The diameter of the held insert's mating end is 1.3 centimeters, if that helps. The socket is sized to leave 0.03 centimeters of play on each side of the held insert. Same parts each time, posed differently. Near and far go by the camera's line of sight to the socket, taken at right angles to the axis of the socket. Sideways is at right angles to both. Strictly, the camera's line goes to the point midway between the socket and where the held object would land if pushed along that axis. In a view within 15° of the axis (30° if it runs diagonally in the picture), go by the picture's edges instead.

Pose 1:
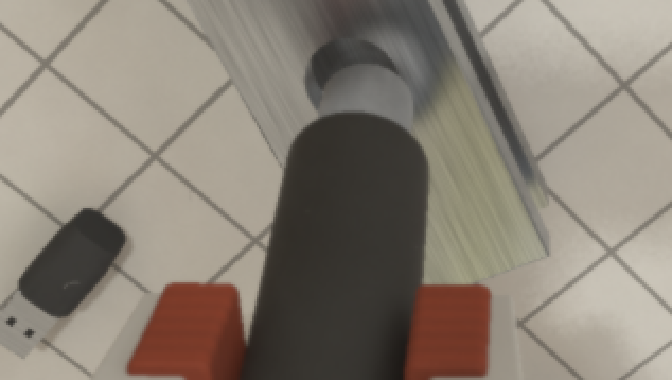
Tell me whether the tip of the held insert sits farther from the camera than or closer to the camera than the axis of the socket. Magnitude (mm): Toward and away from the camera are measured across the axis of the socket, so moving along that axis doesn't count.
Farther, 1.4 mm
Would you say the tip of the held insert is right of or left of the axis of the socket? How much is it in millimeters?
Right, 2.8 mm
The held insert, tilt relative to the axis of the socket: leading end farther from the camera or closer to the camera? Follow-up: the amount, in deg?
Closer, 8.6°

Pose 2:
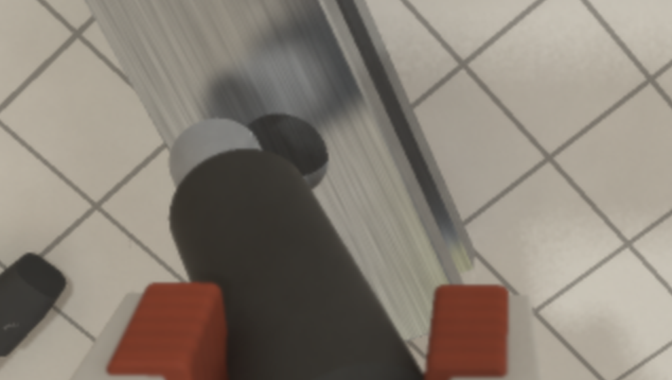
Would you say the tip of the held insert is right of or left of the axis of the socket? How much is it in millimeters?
Left, 8.6 mm

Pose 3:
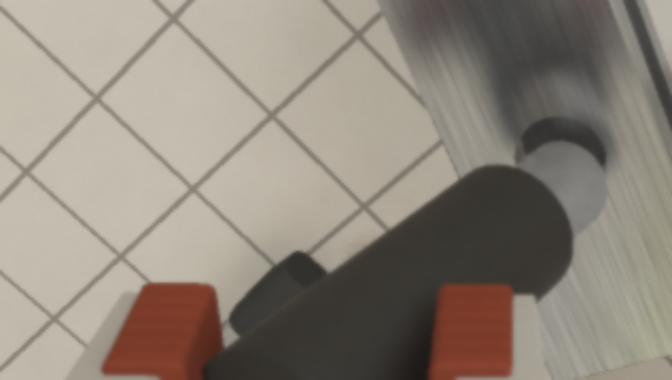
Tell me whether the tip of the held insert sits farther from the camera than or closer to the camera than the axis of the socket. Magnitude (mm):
Farther, 0.7 mm
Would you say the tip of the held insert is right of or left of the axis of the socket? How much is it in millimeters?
Right, 2.0 mm

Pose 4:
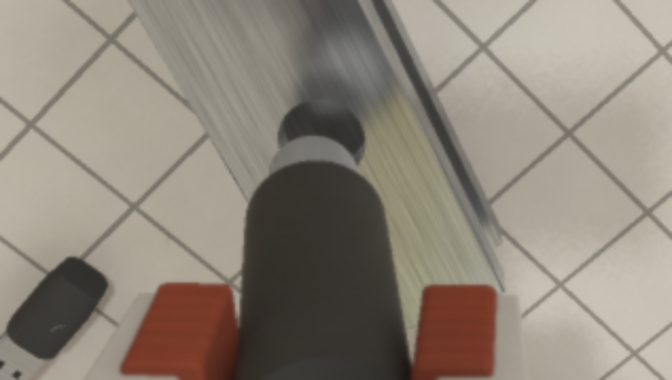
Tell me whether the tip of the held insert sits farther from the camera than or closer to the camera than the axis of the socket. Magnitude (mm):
Closer, 0.1 mm
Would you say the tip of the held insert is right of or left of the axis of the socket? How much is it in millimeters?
0.0 mm
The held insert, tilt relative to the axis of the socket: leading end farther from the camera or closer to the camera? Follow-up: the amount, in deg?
Farther, 3.9°

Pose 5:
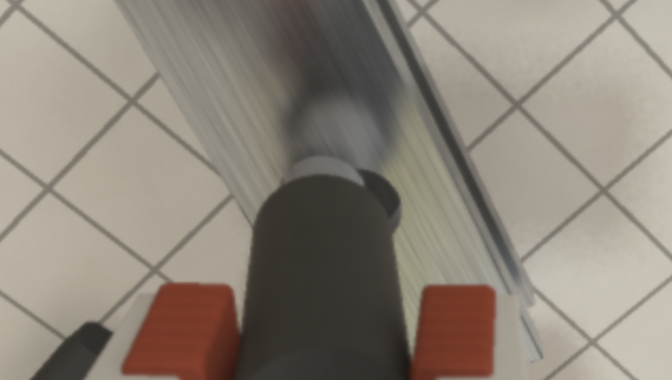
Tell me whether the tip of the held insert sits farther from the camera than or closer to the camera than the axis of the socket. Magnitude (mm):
Closer, 2.0 mm
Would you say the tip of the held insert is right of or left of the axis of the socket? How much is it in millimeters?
Left, 5.3 mm
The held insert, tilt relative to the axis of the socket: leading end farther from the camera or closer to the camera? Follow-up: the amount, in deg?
Farther, 6.6°

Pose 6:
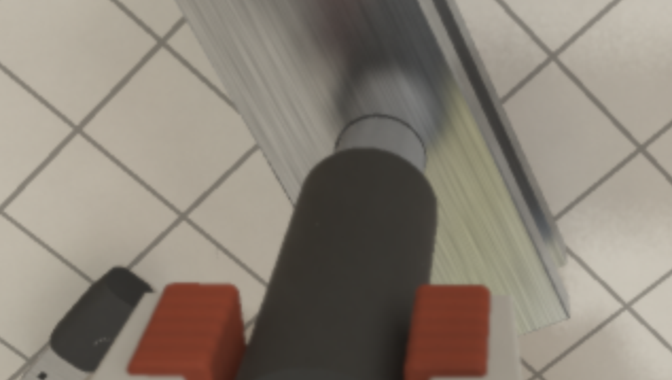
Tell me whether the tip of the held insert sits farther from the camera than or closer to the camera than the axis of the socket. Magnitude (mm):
Closer, 0.2 mm
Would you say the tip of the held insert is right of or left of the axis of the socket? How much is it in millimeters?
Right, 0.1 mm
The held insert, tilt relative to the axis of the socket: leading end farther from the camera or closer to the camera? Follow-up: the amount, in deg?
Farther, 0.2°

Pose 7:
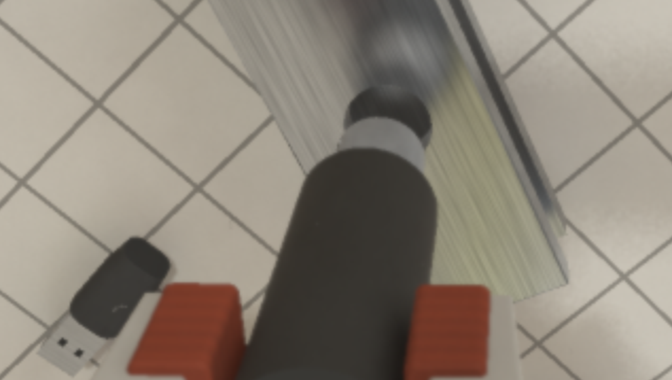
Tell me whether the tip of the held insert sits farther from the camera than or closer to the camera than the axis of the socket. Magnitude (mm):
0.0 mm
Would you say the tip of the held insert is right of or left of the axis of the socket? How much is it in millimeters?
0.0 mm
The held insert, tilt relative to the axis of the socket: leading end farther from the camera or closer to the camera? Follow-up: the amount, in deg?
0.0°

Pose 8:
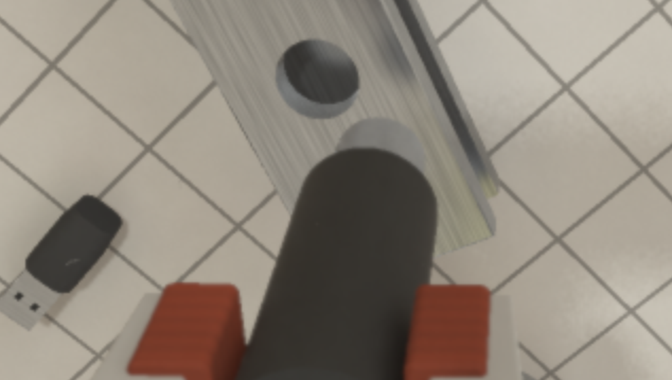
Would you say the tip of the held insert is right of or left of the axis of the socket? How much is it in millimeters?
Right, 13.1 mm
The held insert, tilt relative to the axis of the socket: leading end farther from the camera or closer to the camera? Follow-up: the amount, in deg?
Closer, 1.1°
